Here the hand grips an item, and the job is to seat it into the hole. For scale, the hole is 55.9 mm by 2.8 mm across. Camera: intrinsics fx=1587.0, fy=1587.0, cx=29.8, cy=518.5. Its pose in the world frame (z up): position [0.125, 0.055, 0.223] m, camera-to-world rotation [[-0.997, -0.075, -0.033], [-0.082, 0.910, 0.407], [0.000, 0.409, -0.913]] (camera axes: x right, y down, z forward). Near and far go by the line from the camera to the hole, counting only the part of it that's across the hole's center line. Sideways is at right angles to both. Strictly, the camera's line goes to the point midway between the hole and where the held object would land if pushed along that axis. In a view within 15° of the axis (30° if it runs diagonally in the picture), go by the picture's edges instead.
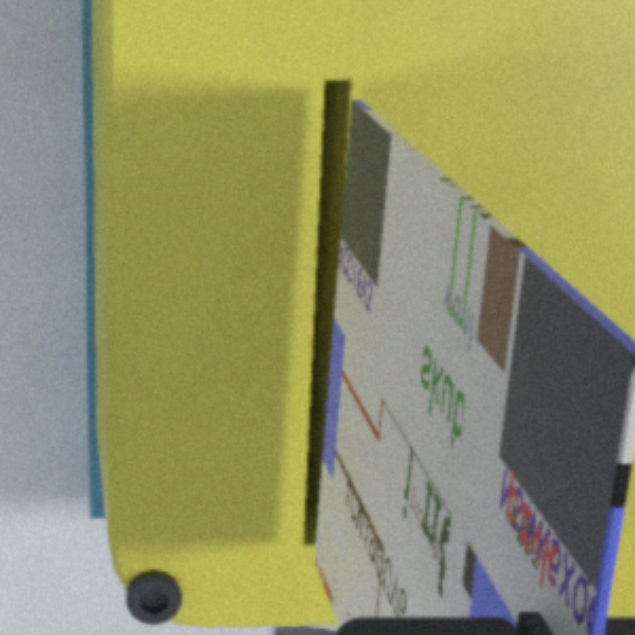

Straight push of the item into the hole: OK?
Yes. It's lined up and straight, so push it straight in.

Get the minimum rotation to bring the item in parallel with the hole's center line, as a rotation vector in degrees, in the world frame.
[0, 0, 0]

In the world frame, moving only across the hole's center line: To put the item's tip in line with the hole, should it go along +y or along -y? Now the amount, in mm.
0.0 mm

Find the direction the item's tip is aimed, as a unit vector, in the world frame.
[0.00, 0.00, -1.00]

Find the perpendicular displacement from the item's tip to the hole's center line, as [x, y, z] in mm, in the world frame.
[0.1, 0.0, 0.0]
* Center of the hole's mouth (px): [325, 327]
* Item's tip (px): [335, 344]
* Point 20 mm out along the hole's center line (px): [358, 385]
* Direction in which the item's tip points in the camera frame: [0.00, -0.41, 0.91]
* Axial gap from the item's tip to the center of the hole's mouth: 6.2 mm
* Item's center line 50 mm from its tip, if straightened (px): [440, 528]
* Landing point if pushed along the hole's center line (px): [326, 327]
